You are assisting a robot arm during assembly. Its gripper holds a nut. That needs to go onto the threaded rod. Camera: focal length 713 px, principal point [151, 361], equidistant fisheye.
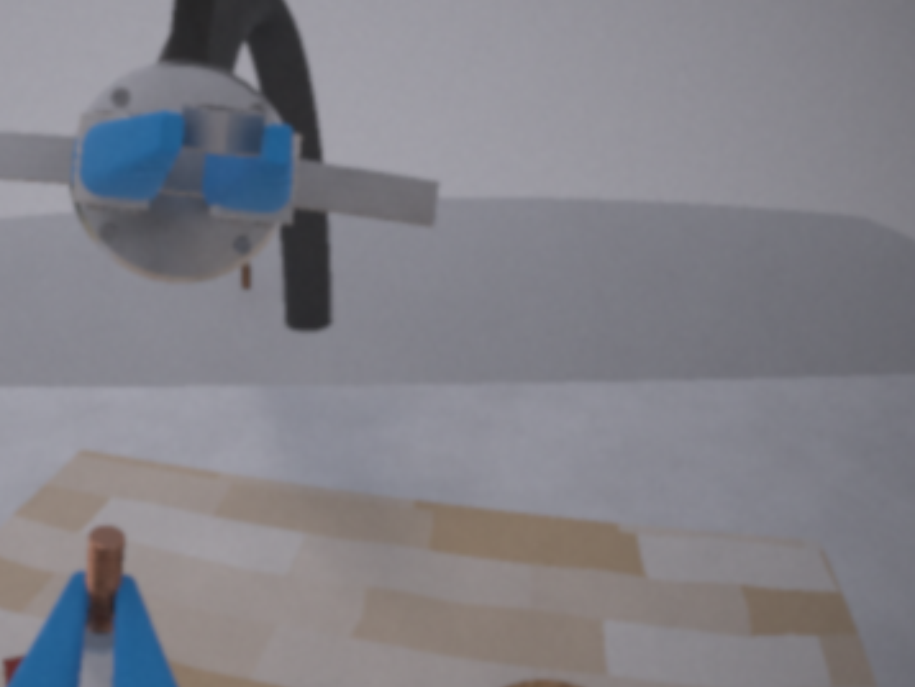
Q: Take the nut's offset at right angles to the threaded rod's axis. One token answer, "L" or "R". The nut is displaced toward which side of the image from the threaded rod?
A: R

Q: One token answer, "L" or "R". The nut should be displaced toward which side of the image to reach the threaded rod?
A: L

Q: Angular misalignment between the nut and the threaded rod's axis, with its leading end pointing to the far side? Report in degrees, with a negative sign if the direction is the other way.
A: 0

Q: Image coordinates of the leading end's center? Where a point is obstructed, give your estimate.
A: [218, 149]

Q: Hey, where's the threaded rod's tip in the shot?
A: [107, 535]

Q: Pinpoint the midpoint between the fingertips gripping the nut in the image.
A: [225, 138]

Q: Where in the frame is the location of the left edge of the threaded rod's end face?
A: [88, 533]

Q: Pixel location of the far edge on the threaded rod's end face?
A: [109, 524]

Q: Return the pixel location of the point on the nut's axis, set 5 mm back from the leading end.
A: [223, 109]

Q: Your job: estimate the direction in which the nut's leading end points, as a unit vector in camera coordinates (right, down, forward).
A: [-0.09, 0.90, 0.42]

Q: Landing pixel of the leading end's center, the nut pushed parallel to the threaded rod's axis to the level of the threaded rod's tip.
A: [168, 538]
